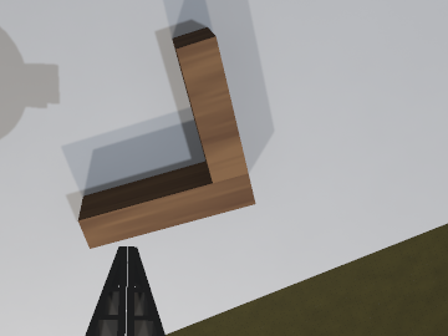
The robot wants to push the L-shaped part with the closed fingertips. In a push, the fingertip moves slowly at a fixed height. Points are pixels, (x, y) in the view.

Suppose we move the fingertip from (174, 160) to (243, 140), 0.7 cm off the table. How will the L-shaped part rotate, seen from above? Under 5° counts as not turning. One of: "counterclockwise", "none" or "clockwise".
none

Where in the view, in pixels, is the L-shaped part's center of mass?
(183, 161)
